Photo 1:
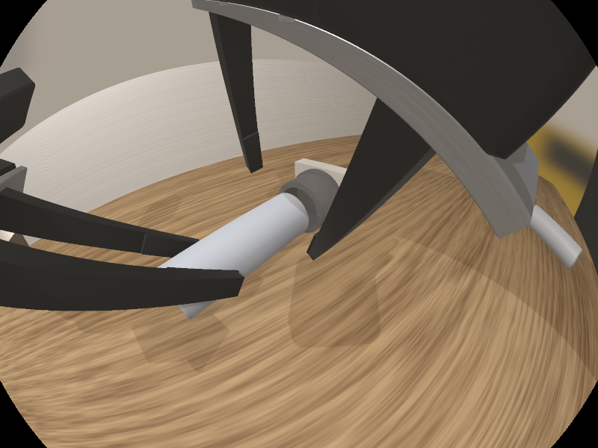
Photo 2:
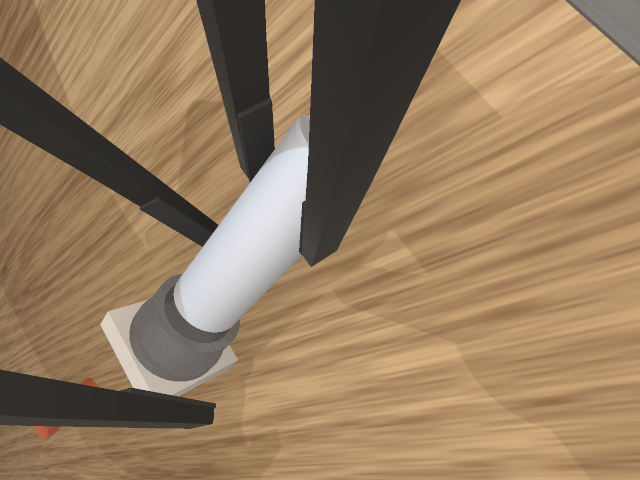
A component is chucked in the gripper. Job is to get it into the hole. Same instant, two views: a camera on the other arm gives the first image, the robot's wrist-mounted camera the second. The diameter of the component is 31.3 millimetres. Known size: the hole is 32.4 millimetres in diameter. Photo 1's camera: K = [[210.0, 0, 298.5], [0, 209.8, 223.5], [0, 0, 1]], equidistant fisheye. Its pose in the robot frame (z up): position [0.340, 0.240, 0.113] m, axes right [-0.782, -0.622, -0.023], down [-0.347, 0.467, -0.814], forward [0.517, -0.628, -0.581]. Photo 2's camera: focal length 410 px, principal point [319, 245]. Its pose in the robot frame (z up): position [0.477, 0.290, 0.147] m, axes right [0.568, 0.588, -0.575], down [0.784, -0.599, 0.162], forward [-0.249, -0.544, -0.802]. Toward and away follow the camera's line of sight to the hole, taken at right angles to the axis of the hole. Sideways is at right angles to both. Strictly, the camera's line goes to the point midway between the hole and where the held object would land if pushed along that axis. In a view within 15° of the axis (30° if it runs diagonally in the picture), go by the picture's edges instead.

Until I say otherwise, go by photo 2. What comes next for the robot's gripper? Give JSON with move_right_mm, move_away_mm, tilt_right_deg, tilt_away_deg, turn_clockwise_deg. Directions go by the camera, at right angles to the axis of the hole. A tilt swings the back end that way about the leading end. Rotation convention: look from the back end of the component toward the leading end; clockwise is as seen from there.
{"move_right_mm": 0.0, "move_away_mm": 0.0, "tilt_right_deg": 0, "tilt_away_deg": 0, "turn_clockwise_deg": 0}
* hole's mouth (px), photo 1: [298, 208]
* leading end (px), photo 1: [290, 213]
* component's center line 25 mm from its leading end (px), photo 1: [264, 230]
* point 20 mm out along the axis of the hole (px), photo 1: [279, 221]
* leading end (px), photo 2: [208, 300]
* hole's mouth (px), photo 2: [199, 310]
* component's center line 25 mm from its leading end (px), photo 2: [235, 268]
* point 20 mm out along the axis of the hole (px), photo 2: [220, 286]
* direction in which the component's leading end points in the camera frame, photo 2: [-0.59, 0.59, 0.55]
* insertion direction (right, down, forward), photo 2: [-0.59, 0.60, 0.54]
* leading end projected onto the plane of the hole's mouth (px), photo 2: [200, 310]
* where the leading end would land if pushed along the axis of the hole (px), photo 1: [298, 208]
